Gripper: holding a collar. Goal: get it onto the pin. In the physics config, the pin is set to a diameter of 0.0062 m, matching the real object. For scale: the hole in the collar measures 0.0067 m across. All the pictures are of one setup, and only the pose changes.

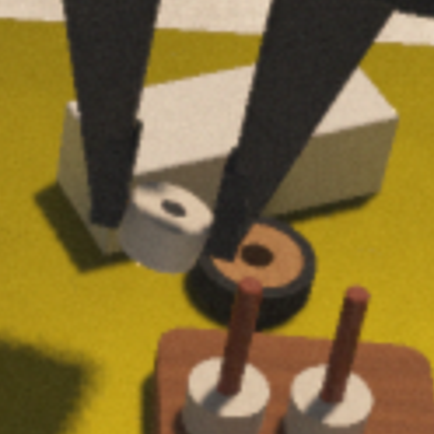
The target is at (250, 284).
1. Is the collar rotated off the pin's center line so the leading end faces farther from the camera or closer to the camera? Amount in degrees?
9.8 degrees closer

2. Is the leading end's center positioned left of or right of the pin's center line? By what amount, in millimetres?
24.5 mm left

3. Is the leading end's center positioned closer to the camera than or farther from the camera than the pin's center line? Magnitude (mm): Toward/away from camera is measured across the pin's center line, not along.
3.1 mm farther

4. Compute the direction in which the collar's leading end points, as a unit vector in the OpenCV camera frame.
[-0.35, 0.79, 0.51]

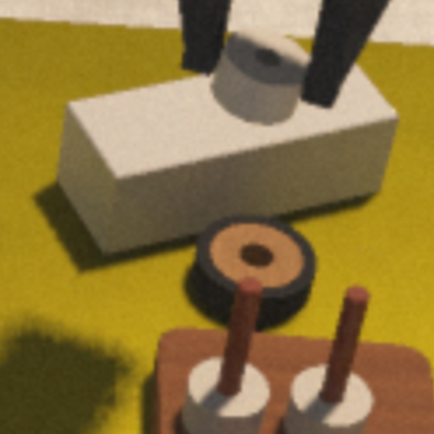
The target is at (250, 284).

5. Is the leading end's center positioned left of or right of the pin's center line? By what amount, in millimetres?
8.5 mm left

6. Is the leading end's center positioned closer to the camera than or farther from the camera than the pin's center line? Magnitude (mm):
8.7 mm farther

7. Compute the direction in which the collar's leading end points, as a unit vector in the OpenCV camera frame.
[-0.24, 0.73, 0.63]

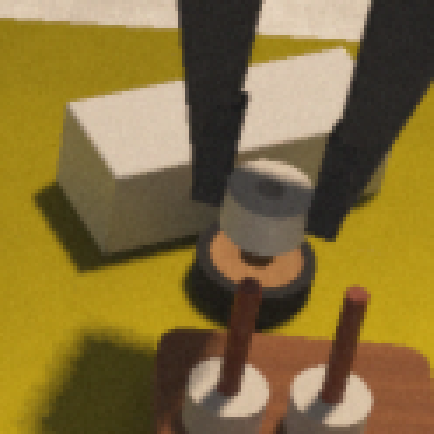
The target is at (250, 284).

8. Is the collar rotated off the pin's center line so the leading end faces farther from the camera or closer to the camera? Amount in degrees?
0.0 degrees

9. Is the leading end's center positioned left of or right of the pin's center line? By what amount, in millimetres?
0.0 mm

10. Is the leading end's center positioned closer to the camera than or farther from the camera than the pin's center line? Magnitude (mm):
0.0 mm

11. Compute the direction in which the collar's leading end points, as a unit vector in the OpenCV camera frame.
[-0.11, 0.75, 0.65]

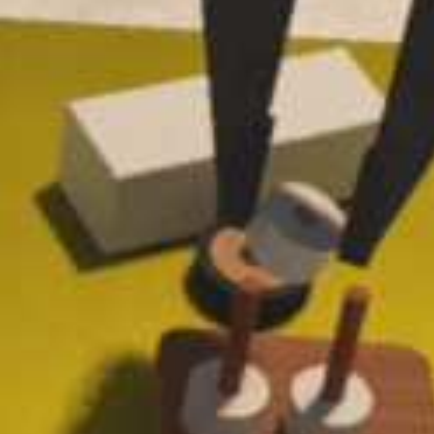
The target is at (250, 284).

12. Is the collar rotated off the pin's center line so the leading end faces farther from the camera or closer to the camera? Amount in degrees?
1.7 degrees farther

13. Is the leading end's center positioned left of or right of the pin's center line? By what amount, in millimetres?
5.8 mm right

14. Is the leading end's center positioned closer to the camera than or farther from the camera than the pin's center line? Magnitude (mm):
5.7 mm closer

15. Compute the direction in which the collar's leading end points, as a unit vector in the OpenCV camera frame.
[-0.39, 0.64, 0.66]

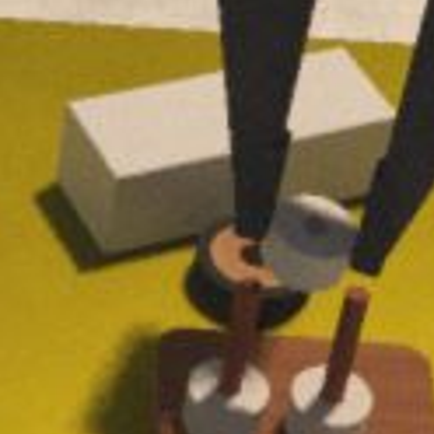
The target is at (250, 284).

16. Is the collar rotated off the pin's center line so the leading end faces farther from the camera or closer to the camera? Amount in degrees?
2.7 degrees farther

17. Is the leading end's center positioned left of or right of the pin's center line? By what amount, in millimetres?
11.0 mm right

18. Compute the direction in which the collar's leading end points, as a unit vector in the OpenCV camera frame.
[-0.20, 0.70, 0.69]
